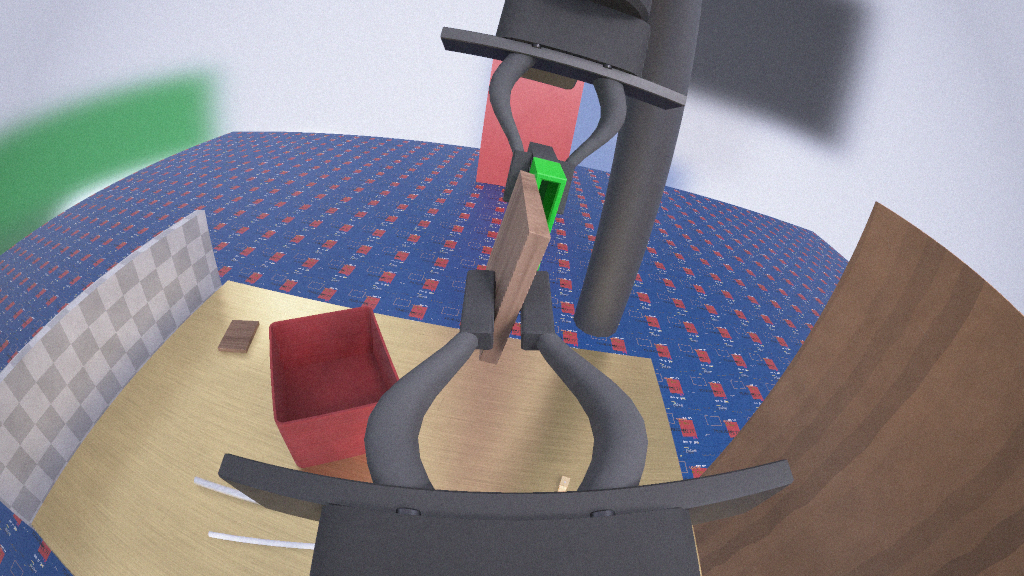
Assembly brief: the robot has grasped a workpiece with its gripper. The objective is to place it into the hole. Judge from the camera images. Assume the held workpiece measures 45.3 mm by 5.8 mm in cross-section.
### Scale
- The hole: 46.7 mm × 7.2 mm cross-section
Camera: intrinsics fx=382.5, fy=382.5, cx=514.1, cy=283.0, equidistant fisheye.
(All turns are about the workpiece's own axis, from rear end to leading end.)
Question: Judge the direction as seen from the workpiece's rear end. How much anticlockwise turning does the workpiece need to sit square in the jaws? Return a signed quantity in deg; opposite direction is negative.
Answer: 18
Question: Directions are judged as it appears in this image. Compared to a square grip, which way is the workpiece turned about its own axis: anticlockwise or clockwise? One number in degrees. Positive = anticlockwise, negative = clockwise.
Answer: -18
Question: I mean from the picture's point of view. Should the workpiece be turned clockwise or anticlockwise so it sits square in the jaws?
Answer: anticlockwise
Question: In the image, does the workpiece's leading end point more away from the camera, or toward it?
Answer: away
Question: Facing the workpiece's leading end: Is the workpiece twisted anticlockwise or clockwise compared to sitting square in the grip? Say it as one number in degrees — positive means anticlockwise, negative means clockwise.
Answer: 18
